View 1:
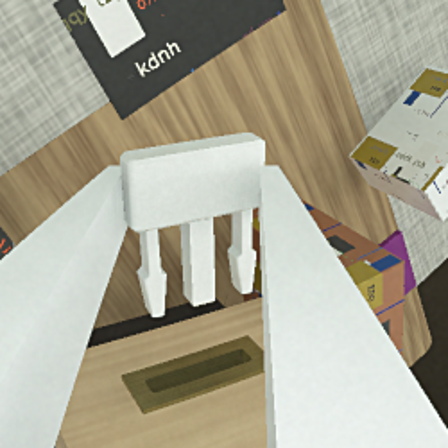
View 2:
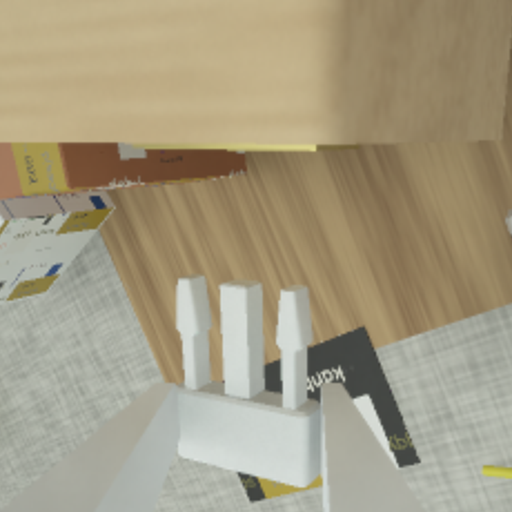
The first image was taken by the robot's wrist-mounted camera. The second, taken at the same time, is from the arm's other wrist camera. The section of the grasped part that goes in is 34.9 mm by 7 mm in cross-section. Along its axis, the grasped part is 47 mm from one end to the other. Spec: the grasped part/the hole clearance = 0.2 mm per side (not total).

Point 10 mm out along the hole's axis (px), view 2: [244, 196]
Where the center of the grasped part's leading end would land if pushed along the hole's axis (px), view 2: [236, 148]
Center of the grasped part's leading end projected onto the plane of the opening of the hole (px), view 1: [203, 374]
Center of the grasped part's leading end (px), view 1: [199, 298]

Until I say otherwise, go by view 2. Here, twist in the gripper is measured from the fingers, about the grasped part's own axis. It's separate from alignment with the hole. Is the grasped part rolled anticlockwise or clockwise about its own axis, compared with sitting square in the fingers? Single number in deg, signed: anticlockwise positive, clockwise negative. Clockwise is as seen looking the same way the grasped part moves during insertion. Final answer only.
27
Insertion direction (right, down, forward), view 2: [0.00, -0.93, -0.37]
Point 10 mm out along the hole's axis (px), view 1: [198, 345]
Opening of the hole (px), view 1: [199, 370]

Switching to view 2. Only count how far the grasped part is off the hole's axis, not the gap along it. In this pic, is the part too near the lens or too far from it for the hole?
Too near

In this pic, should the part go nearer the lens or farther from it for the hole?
Farther

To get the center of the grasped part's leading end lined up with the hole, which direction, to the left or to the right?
Right

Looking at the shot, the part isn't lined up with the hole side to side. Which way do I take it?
Right
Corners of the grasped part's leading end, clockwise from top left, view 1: [145, 305], [242, 281], [252, 291], [153, 318]

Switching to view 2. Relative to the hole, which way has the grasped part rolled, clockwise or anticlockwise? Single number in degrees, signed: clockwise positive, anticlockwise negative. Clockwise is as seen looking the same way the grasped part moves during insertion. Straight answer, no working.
3
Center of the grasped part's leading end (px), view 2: [240, 282]
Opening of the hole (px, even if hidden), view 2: [243, 148]
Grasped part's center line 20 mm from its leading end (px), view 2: [243, 365]

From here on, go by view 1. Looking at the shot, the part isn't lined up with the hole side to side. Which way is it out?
Right
